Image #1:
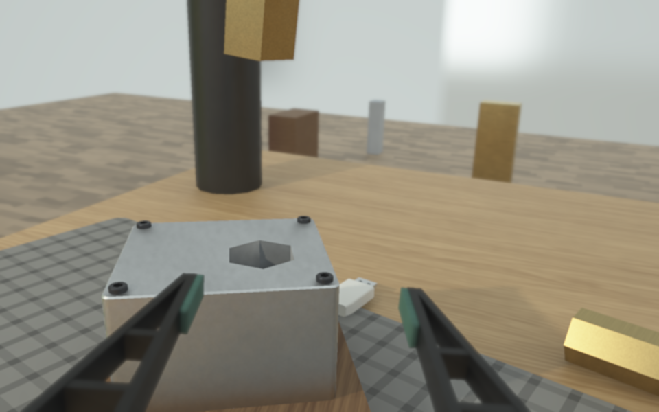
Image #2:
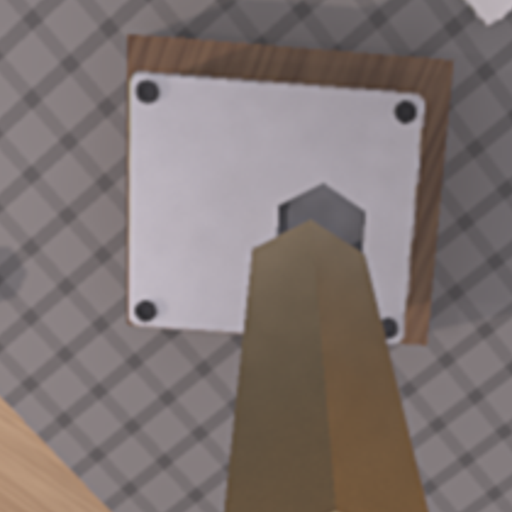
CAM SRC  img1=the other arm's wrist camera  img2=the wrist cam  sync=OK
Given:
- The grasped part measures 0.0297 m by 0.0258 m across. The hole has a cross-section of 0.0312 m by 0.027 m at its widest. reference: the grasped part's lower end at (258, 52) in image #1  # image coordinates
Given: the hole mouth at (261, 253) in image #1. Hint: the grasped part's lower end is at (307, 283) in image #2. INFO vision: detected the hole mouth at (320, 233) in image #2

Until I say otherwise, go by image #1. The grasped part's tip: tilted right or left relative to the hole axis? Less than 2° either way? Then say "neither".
left
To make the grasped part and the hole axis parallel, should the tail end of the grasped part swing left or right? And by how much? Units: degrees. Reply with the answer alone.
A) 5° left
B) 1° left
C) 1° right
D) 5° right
A
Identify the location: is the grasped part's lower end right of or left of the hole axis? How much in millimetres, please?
0.0 mm
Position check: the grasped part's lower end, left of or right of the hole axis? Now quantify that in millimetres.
0.0 mm
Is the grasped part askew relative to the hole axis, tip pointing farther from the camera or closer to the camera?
farther
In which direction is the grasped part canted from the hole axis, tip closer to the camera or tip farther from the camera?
farther
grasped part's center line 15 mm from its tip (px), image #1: (261, 11)
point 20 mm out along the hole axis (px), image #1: (260, 209)
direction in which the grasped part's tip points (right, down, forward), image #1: [-0.12, 0.90, 0.42]
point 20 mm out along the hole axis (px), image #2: (318, 243)
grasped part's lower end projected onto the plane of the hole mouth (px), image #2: (320, 233)
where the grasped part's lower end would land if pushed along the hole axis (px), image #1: (261, 253)
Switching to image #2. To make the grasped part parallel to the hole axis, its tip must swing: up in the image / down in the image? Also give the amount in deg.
down, 8°
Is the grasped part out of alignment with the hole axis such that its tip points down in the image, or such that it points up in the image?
up
